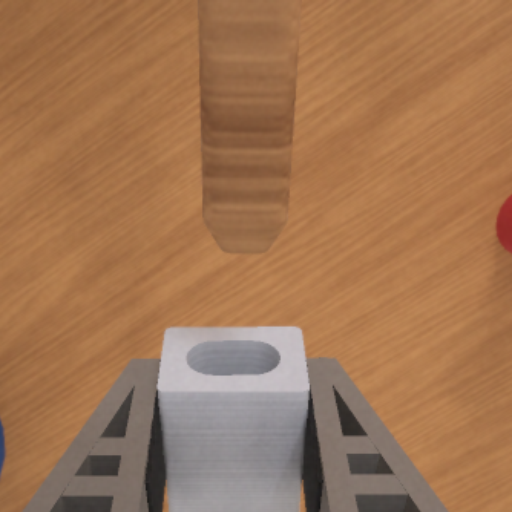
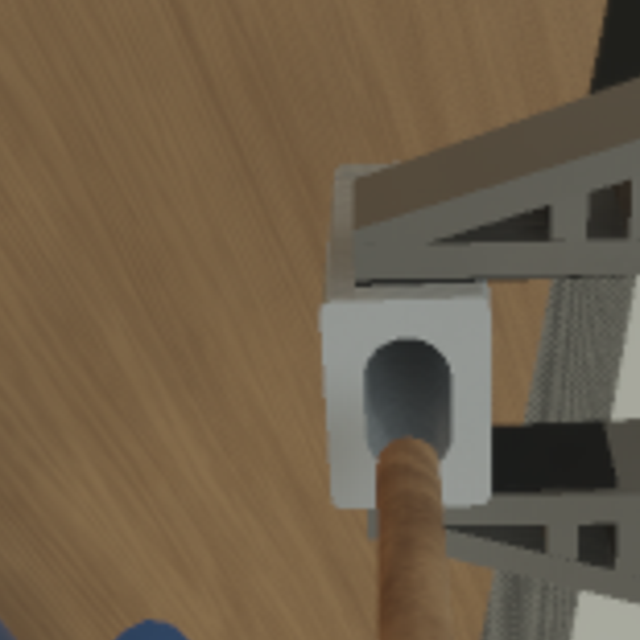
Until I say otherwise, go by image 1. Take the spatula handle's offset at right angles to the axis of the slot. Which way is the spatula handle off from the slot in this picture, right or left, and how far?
Right, 1.6 mm
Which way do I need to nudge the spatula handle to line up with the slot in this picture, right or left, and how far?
Left, 1.6 mm
